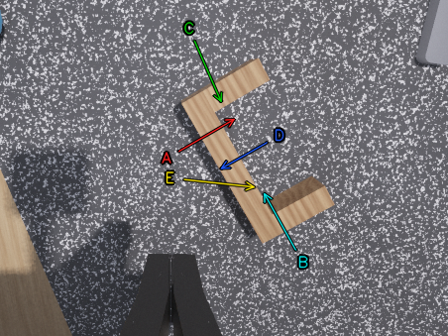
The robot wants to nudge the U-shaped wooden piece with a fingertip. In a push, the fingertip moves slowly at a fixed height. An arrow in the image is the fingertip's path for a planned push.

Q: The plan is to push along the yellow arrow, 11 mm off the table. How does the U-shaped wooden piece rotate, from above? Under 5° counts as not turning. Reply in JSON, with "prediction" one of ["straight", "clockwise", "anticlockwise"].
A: {"prediction": "anticlockwise"}

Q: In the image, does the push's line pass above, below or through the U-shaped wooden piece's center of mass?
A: Below it

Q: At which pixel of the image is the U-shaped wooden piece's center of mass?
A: [245, 157]

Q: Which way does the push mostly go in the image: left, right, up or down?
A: right
